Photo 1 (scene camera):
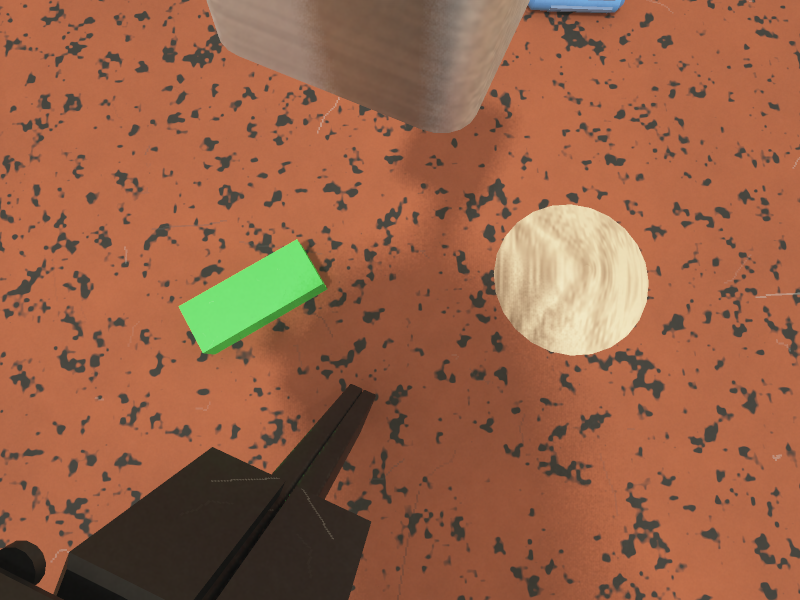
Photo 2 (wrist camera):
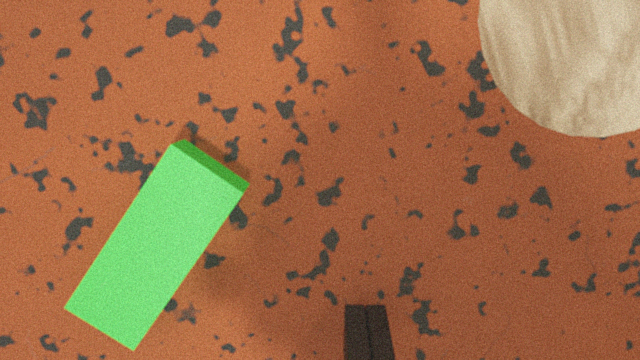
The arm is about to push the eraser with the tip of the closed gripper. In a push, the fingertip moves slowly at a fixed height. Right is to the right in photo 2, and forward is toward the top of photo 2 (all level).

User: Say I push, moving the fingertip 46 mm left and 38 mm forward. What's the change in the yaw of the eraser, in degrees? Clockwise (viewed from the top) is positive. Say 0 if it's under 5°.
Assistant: -36

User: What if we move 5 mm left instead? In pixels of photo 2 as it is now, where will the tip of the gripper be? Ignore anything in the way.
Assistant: (345, 326)
